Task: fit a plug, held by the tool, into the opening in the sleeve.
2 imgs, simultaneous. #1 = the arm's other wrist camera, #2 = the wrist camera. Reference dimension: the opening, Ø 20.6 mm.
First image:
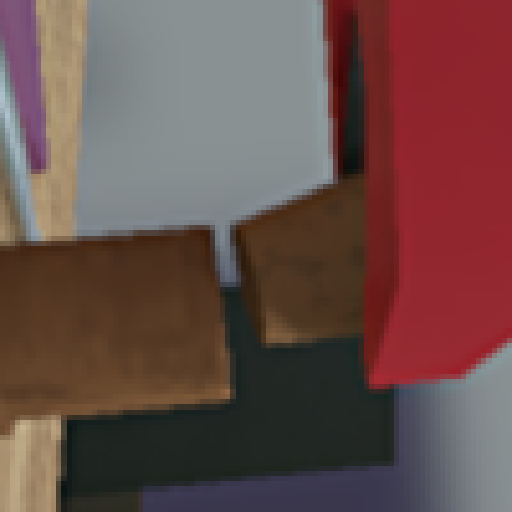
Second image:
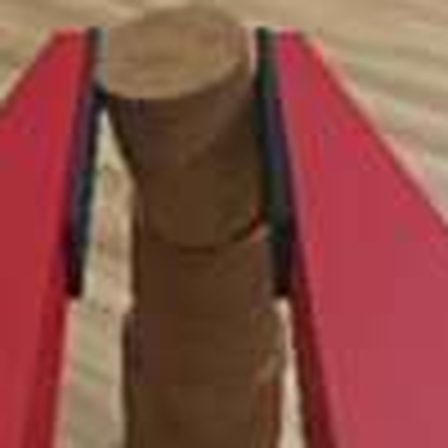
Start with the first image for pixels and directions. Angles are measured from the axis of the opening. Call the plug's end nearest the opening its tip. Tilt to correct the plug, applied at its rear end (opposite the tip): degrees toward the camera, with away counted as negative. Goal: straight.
5°
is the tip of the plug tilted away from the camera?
no
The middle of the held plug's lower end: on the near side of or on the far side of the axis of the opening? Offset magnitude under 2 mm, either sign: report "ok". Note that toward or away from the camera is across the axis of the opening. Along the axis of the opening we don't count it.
near side
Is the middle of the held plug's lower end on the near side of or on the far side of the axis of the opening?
near side
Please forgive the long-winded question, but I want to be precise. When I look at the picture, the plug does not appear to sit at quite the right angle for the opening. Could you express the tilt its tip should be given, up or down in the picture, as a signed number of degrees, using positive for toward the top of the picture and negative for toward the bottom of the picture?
+9°
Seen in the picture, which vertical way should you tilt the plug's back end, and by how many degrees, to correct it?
Down, 9°
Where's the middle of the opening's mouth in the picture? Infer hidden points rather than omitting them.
[220, 312]
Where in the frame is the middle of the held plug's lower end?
[248, 284]
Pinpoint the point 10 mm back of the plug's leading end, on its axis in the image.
[322, 264]
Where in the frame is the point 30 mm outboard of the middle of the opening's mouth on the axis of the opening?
[446, 290]
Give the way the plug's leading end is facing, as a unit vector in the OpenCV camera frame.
[-0.96, 0.26, -0.14]
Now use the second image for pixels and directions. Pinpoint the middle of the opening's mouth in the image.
[205, 196]
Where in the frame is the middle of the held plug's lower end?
[205, 207]
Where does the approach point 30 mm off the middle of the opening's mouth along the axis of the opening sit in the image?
[207, 28]
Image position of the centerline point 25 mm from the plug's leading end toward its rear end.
[173, 65]
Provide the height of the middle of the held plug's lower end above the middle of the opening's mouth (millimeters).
3.7 mm
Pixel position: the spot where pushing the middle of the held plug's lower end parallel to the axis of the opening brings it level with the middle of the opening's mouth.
[205, 226]
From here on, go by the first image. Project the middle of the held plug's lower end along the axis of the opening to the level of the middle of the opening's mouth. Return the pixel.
[219, 287]
